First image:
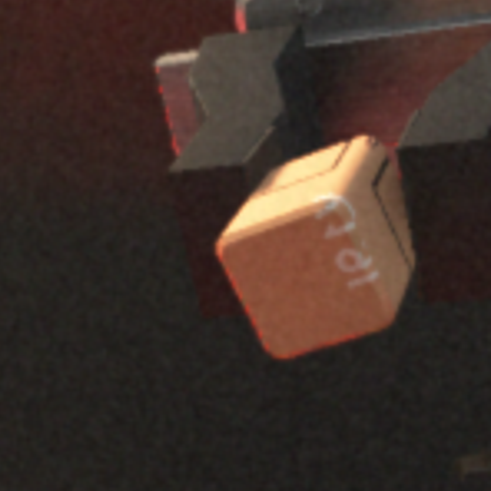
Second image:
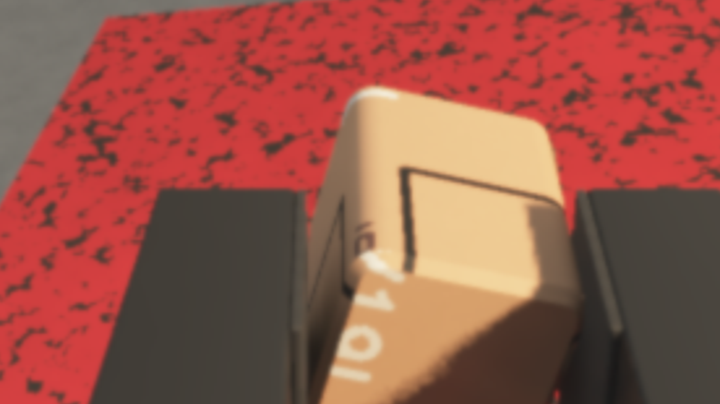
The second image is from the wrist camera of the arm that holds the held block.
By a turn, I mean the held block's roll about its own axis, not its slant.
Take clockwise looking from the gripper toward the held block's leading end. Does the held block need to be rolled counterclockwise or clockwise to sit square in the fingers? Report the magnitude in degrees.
counterclockwise, 14°
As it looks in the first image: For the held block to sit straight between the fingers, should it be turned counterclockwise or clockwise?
clockwise
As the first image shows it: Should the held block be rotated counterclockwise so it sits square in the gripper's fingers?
no
